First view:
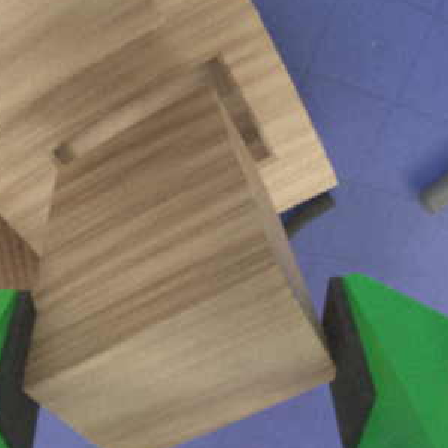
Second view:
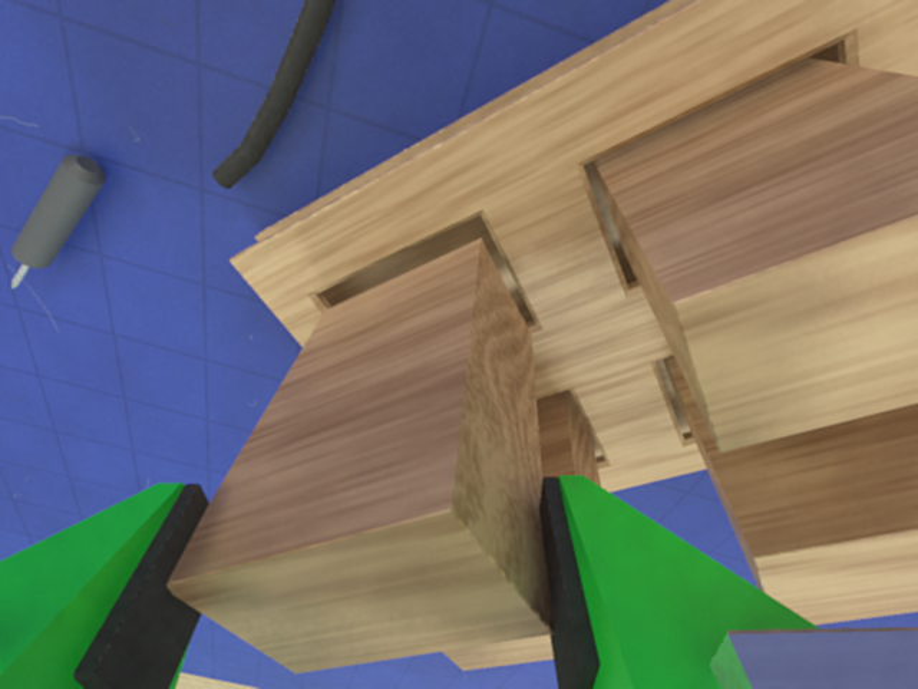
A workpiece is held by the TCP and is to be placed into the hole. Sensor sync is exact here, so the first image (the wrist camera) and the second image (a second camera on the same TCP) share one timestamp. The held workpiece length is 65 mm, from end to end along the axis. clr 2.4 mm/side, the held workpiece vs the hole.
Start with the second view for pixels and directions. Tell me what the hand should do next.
It's lined up and straight, so guide it straight in.
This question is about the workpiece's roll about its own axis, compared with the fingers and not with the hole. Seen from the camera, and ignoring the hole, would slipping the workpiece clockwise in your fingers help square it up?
Yes
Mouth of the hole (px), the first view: (163, 153)
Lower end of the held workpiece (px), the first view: (159, 168)
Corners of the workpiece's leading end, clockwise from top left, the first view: (57, 169), (209, 82), (259, 169), (117, 243)
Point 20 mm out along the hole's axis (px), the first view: (169, 196)
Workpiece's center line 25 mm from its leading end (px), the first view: (166, 228)
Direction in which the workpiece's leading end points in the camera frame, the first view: [-0.15, -0.67, 0.72]
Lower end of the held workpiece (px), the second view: (428, 321)
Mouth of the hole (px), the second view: (425, 312)
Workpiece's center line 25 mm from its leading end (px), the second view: (410, 392)
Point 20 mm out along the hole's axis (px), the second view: (412, 362)
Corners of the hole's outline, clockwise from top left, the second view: (314, 296), (480, 216), (536, 327), (383, 385)
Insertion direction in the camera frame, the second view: [0.08, -0.58, 0.81]
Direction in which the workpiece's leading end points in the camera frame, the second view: [0.08, -0.58, 0.81]
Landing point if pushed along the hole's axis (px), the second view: (431, 309)
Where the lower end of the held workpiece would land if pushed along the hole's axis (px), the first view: (158, 157)
